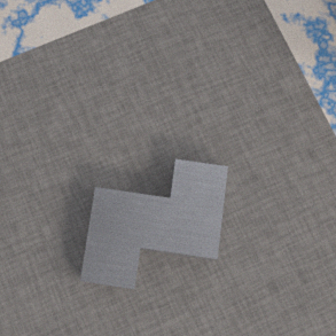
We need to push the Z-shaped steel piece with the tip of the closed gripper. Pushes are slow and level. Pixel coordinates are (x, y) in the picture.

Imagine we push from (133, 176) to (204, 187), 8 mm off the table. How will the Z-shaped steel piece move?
It slides, and turns clockwise by about 25° (seen from above).
